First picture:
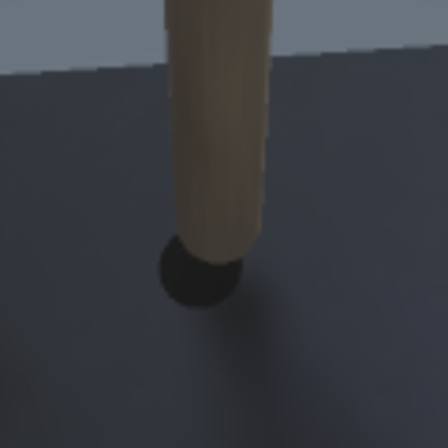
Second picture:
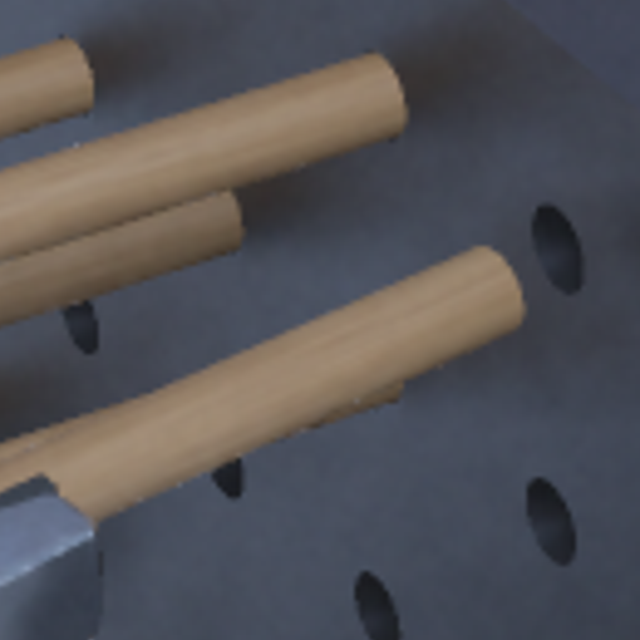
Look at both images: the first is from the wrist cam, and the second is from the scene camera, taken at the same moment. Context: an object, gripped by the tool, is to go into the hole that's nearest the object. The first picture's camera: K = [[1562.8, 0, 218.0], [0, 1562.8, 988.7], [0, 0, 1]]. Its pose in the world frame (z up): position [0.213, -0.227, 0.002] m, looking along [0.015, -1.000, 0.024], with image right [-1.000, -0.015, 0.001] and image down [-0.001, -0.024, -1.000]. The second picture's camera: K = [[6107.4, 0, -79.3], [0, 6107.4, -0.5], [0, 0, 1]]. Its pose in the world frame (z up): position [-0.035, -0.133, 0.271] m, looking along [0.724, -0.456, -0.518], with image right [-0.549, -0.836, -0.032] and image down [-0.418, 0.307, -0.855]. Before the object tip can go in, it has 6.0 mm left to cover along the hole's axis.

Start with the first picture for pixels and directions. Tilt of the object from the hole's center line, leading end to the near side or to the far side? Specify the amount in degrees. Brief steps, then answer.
If it were straight, the object would be seen about 28° from end-on
It's seen about 26° from end-on
Its rear end leans 28 - 26 = 2° to the near side, so its leading end points to the far side
=> Far side, 2°
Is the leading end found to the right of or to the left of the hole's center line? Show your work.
Leading end at (218, 220), hole at (200, 266)
Gap along the axis ≈ 6.0 mm
Pushed straight in, it lands at (227, 263)
Its miss has a component of 27.5 px right
Scale that way ≈ 14.08 px/mm
Offset = 27.5 / 14.08 = 2.0 mm
=> Right
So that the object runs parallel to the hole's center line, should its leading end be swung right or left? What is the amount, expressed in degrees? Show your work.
Leading end at (218, 220)
20 mm back along its center line: (218, 41)
If it were straight, that would be at (178, 33)
The difference has a component of 37.3 px right
At about 18.42 px/mm, that's 37.3 / 18.42 = 2.0 mm
Its rear end leans asin(2.0 / 20) = 6° that way, so its leading end points left
=> Right, 6°
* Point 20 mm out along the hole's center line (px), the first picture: (159, 102)
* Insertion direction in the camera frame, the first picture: [0.11, 0.02, 0.99]
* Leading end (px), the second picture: (494, 289)
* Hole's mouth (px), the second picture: (557, 249)
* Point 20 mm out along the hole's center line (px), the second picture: (285, 340)
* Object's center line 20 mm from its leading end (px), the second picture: (238, 405)
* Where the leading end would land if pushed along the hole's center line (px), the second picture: (575, 262)
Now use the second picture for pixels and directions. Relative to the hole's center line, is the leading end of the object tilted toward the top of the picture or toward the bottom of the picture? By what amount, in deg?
Up, 5°
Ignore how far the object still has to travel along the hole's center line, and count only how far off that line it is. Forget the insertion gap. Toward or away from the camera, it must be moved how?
Away from the camera
